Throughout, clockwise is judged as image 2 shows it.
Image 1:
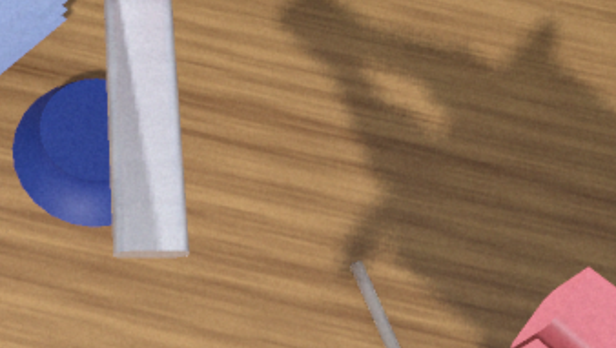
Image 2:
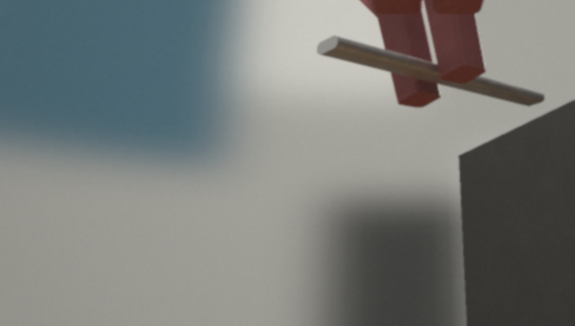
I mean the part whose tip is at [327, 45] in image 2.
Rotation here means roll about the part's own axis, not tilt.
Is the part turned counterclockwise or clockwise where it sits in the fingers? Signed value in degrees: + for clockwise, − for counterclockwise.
7.0
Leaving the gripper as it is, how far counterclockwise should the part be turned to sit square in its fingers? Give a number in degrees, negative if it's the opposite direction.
7.0
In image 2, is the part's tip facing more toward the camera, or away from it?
Toward
